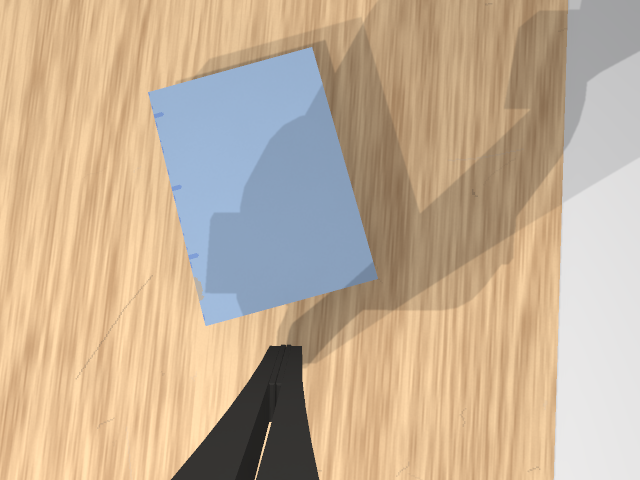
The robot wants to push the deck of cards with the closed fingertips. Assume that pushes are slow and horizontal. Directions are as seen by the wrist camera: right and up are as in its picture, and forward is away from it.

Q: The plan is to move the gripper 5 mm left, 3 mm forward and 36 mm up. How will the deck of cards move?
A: It slides along with almost no turn.
